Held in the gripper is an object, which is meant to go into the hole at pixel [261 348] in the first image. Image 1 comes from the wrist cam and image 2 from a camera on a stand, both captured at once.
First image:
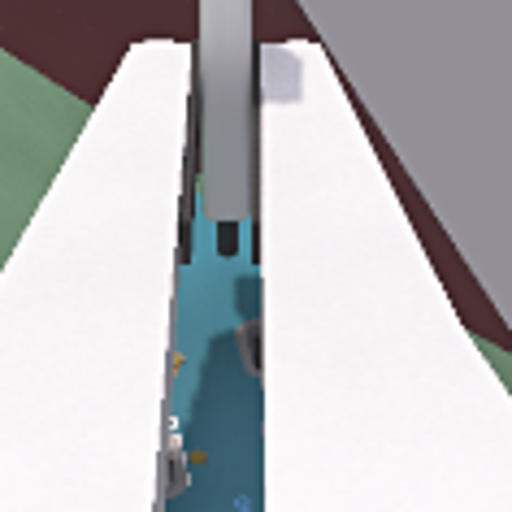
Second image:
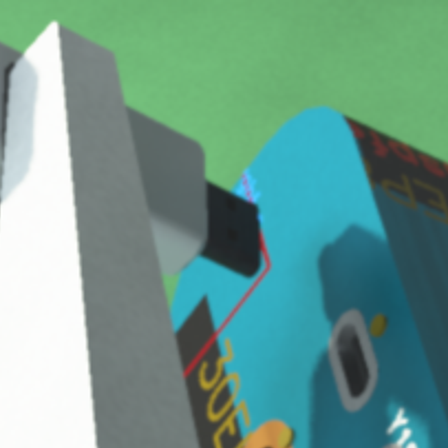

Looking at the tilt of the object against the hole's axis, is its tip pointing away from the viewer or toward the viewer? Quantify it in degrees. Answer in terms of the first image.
2° toward
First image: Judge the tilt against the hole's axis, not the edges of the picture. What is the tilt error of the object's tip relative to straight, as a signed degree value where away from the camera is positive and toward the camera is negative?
-2°
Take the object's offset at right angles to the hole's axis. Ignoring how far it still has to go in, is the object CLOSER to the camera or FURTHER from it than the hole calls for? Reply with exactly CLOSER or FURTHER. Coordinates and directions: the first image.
FURTHER
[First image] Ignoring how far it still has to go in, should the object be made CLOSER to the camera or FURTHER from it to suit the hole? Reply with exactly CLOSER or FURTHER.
CLOSER
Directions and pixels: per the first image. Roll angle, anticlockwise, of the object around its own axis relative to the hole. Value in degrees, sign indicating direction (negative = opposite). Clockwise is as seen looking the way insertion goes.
-11
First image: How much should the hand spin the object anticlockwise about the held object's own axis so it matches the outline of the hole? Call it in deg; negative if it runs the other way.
11
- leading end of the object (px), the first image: [228, 239]
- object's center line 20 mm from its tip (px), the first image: [226, 102]
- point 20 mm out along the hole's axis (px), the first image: [256, 217]
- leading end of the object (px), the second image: [254, 242]
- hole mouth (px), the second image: [352, 360]
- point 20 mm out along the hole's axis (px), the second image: [155, 283]
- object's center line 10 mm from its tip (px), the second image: [159, 196]
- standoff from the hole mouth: 6.5 mm
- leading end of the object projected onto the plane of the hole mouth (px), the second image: [313, 267]
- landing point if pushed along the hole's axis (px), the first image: [230, 280]
